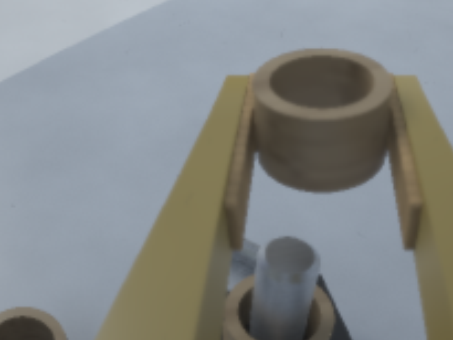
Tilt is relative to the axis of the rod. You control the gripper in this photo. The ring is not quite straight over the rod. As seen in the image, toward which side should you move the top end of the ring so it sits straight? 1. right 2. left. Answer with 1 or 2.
1
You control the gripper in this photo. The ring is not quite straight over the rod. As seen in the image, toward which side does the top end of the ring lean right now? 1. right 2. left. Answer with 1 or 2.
2
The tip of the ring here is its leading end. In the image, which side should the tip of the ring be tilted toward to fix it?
Left
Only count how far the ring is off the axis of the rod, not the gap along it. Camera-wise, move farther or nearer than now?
Nearer
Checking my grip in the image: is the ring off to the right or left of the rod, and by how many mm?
Right, 2.4 mm
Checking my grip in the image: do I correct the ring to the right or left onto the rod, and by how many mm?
Left, 2.4 mm
